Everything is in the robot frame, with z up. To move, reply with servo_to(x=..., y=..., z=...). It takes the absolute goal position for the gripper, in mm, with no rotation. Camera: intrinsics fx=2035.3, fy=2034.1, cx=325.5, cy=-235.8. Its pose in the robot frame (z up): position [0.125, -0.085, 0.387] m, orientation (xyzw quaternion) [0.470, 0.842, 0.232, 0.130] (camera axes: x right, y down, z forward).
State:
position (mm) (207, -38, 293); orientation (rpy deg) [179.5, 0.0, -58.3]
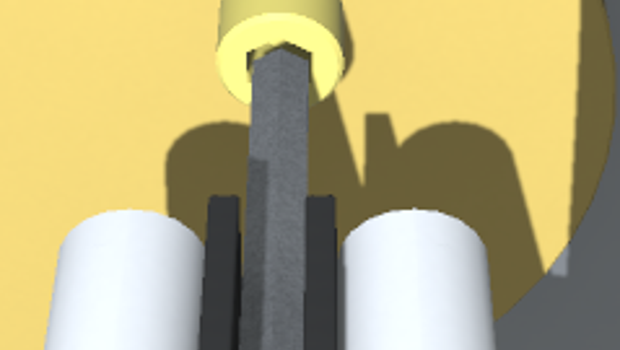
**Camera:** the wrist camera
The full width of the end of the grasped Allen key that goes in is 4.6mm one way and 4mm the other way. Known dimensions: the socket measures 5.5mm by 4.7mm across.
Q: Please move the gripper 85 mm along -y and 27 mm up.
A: servo_to(x=207, y=-123, z=320)
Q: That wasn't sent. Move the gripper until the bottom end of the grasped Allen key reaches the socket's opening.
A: servo_to(x=207, y=-38, z=293)
